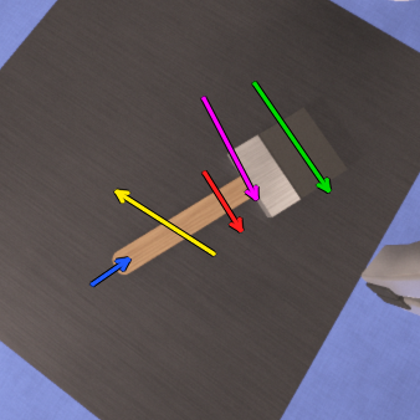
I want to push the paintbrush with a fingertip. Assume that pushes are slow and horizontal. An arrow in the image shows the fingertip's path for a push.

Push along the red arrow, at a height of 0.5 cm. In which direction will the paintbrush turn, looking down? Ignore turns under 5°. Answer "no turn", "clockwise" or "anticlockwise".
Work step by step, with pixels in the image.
The push goes from (204, 172) to (240, 229).
In the image, it goes mostly down.
The center of mass is at (249, 184).
The push's line passes left of the center of mass.
Pushing down, left of the center of mass, turns it counterclockwise.
Answer: anticlockwise
